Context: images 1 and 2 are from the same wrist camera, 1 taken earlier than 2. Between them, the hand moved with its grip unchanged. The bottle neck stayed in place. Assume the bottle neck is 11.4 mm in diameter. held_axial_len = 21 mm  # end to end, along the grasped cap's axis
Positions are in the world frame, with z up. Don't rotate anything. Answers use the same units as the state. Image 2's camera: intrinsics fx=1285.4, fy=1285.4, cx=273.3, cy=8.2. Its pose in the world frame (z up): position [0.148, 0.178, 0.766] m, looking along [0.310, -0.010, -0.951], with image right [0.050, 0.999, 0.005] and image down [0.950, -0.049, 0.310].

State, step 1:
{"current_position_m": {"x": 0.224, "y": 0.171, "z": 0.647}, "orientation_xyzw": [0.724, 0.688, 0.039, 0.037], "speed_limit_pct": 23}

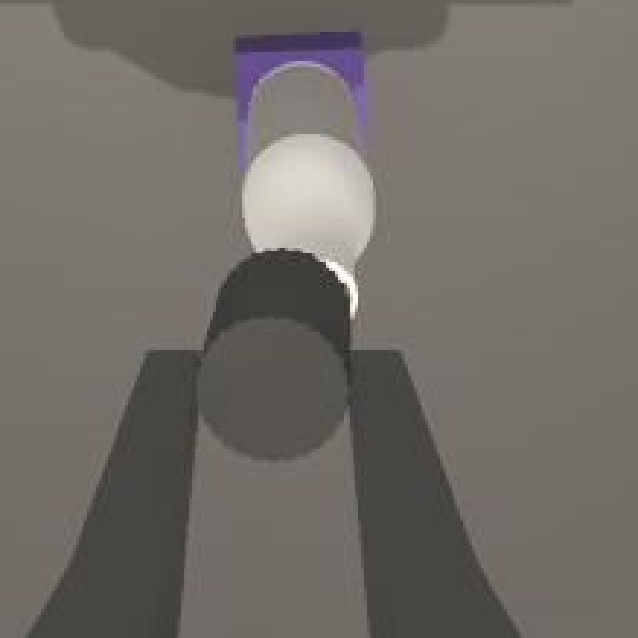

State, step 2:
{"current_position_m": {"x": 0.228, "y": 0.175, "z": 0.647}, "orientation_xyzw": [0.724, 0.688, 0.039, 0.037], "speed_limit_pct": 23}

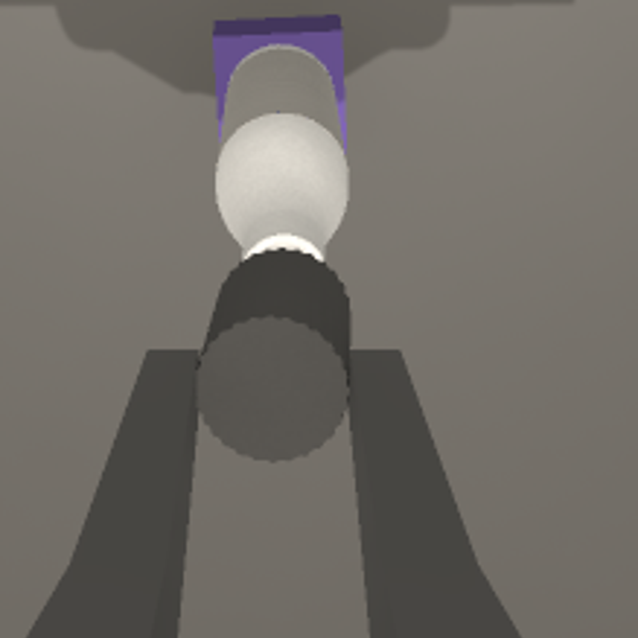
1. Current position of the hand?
{"x": 0.228, "y": 0.175, "z": 0.647}
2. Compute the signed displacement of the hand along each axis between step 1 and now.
{"x": 0.004, "y": 0.004, "z": 0.000}
